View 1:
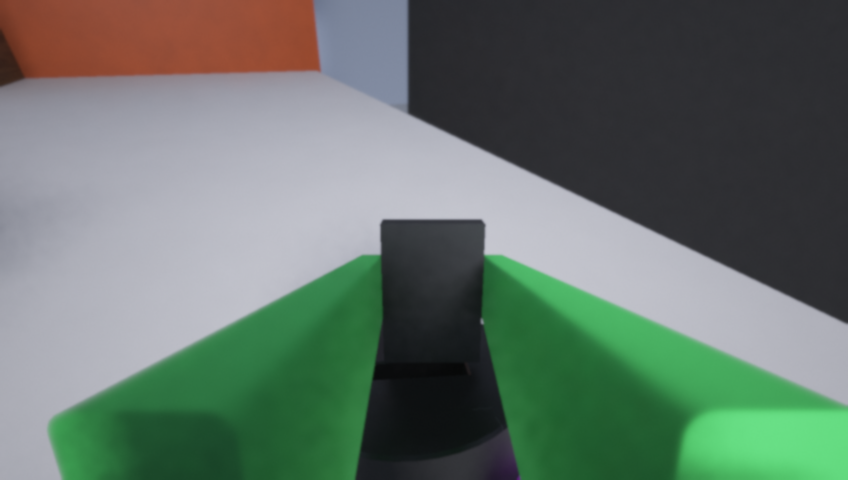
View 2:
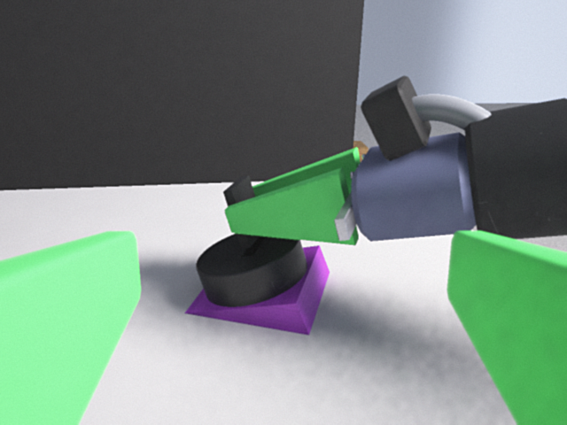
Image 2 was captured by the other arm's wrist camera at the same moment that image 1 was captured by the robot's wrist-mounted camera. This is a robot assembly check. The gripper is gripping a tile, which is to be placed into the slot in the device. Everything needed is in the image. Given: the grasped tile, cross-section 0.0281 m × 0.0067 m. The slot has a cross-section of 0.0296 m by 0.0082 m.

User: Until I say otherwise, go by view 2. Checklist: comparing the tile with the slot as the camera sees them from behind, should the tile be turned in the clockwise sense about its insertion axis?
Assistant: No
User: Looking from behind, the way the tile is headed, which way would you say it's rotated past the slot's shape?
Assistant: Clockwise.
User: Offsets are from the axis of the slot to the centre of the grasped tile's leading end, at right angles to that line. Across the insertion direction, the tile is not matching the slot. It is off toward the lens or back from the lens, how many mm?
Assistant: Back from the lens, 4.3 mm.
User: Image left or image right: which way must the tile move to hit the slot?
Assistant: Image left
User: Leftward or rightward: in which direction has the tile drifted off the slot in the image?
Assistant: Rightward
